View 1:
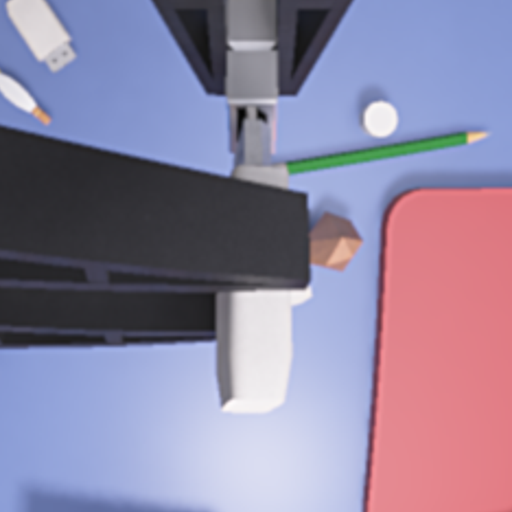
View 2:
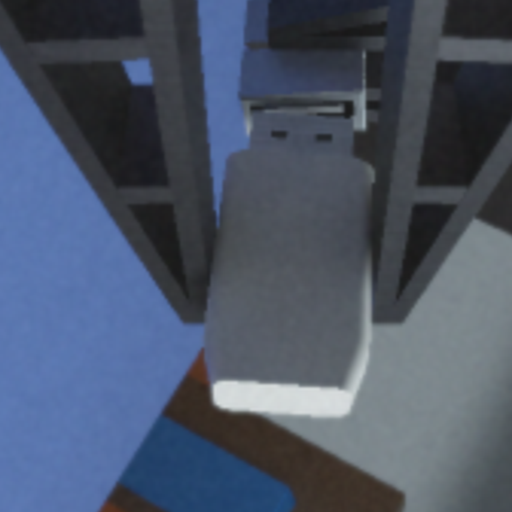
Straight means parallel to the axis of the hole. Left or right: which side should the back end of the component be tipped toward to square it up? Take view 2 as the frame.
Right

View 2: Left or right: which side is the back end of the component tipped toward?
Left

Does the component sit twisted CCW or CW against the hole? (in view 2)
It sits twisted 9° CW.
